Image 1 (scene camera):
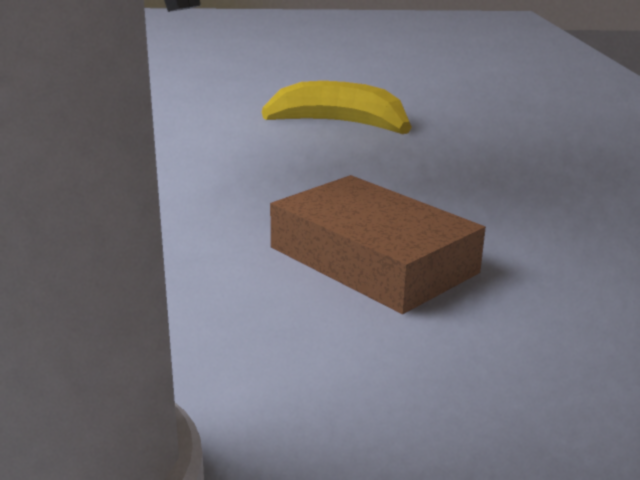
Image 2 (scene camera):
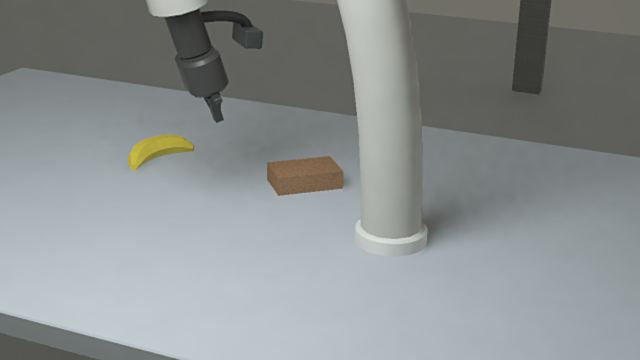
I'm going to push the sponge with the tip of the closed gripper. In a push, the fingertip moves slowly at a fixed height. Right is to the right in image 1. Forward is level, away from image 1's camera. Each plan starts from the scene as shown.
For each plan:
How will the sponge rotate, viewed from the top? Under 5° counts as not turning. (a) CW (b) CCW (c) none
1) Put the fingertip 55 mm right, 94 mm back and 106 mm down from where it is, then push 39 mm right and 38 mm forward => a
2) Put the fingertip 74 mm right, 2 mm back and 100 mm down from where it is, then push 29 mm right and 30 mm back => a
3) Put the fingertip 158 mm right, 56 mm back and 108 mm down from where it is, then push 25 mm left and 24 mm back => a
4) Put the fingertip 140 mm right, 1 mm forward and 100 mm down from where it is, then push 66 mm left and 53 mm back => b
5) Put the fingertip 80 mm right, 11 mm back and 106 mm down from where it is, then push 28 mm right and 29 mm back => a
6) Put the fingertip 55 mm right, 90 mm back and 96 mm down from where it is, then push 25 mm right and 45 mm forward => a
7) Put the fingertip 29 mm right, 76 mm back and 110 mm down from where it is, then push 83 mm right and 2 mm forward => a
